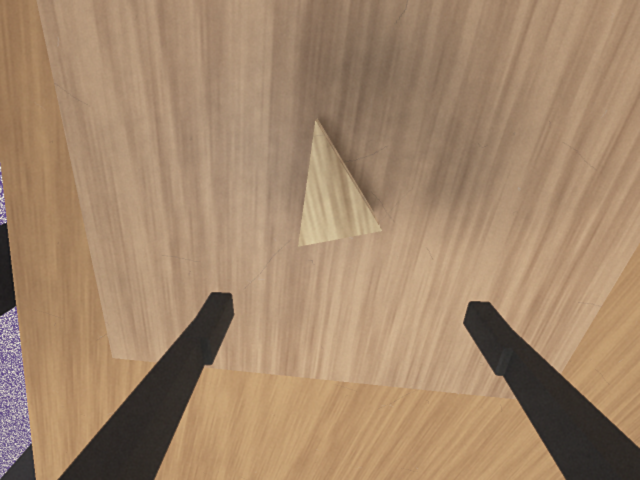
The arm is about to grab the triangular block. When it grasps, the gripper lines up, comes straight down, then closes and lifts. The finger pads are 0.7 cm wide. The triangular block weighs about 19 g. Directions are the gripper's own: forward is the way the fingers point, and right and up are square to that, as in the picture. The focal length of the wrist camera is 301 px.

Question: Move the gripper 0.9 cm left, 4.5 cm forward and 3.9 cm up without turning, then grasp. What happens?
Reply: A finger catches its edge, and pushes it aside.

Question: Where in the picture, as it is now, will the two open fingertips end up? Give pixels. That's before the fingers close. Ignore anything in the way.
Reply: (235, 165) and (420, 171)

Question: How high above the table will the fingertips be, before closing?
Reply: 3.2 cm

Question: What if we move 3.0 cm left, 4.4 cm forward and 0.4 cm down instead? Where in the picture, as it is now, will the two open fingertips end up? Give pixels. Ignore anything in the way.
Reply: (199, 253) and (362, 259)

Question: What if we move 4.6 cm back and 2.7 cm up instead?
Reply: (141, 339) and (619, 356)

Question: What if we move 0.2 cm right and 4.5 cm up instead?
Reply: (227, 172) and (508, 181)
